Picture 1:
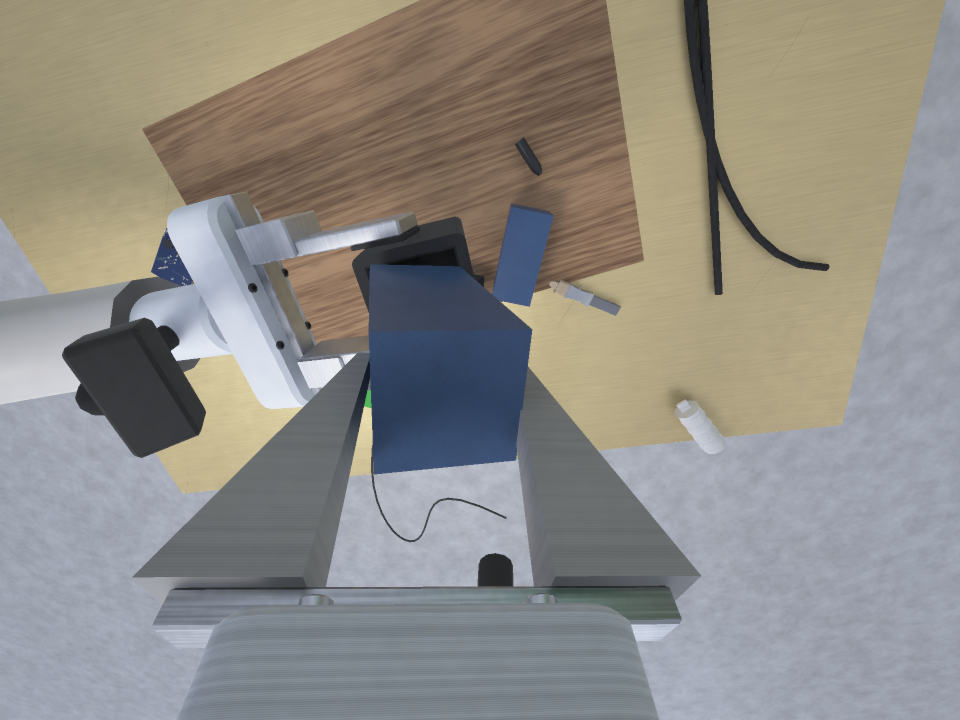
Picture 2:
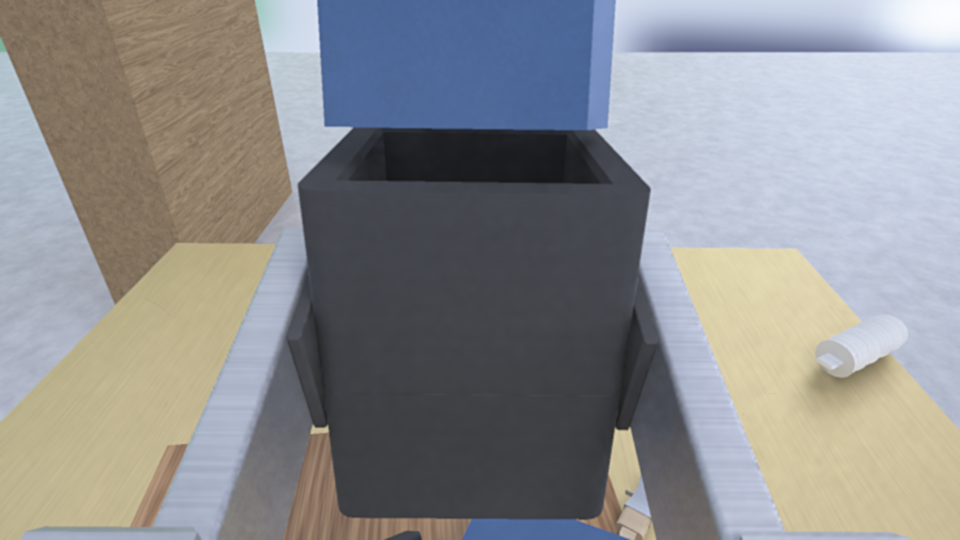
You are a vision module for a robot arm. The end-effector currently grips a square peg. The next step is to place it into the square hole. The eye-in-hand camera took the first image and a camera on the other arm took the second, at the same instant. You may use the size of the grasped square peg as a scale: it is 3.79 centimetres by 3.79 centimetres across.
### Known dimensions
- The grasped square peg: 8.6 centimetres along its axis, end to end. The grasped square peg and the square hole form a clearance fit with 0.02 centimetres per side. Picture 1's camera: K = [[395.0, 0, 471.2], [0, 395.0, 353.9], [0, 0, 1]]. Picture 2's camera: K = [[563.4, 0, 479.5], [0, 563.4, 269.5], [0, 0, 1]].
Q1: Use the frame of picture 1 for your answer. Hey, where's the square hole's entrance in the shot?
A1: [422, 300]
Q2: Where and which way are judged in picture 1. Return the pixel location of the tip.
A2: [415, 308]
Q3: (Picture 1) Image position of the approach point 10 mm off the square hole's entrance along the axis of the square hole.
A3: [421, 307]
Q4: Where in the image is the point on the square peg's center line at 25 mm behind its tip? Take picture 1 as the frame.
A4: [422, 326]
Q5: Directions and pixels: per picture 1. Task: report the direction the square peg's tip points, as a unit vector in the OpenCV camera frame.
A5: [-0.23, -0.37, 0.90]
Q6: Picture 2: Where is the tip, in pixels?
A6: [484, 127]
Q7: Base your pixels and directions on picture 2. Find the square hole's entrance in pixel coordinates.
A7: [475, 149]
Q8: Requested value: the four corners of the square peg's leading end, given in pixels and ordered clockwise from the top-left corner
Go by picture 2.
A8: [324, 126], [421, 126], [607, 128], [587, 130]
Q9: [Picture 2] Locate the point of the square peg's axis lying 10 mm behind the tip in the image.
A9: [485, 64]
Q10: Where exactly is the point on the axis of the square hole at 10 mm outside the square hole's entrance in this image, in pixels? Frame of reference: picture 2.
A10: [475, 91]
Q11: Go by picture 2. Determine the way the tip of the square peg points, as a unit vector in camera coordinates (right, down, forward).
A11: [-0.01, 0.97, 0.25]
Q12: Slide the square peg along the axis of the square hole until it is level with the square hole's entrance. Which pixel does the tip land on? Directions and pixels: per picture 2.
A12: [484, 154]
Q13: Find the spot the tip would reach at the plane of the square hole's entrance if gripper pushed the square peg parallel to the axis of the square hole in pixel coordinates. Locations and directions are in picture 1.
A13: [416, 305]
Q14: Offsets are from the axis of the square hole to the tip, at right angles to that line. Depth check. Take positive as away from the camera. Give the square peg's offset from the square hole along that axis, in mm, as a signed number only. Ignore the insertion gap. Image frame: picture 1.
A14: +2.9
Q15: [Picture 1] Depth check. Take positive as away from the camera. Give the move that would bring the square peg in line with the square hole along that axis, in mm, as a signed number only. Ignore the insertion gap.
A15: -2.9
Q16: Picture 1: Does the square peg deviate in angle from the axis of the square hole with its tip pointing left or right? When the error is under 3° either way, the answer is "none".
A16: left
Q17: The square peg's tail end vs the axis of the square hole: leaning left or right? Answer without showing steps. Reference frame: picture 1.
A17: right
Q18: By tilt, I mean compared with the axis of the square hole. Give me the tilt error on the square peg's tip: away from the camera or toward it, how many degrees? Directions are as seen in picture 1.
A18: Away from the camera, 5°
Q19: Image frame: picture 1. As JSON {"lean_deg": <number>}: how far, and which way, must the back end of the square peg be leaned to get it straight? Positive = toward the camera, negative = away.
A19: {"lean_deg": -5}
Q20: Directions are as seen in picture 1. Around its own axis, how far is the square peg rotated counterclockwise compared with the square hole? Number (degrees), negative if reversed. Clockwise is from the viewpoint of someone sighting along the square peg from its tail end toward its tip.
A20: -17
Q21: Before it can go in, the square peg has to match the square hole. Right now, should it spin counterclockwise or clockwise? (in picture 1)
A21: counterclockwise
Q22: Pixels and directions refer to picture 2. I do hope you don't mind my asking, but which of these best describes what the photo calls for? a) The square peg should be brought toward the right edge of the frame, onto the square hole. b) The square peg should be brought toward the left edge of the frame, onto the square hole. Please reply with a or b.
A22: b
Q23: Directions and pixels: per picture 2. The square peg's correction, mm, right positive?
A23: -1.6 mm
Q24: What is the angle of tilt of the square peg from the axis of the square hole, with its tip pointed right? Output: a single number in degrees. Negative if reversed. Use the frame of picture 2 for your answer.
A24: 0
